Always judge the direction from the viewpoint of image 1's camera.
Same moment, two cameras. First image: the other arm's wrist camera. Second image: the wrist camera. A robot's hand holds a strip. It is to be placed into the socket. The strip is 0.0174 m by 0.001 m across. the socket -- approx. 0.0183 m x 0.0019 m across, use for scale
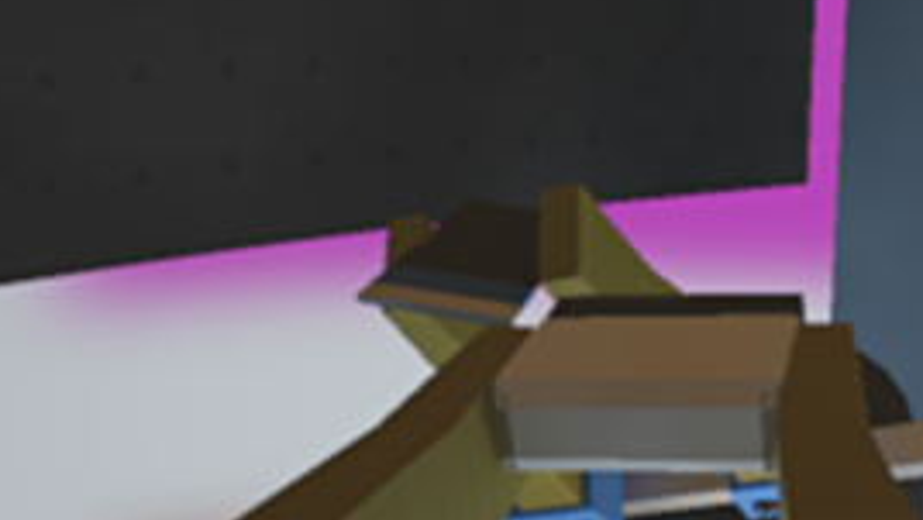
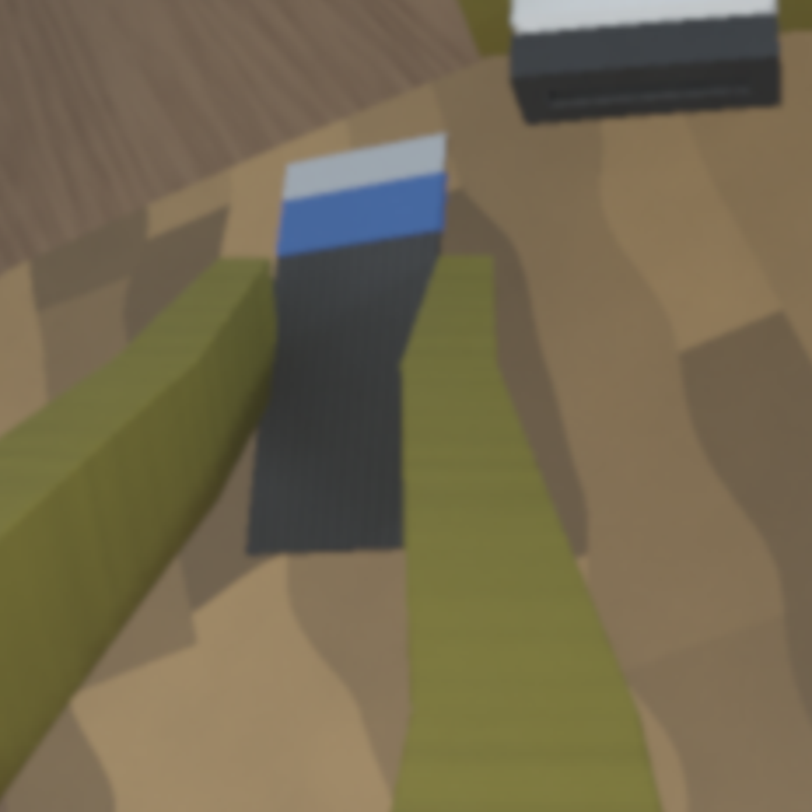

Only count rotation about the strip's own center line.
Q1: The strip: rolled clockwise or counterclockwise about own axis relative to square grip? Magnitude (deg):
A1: 19° clockwise
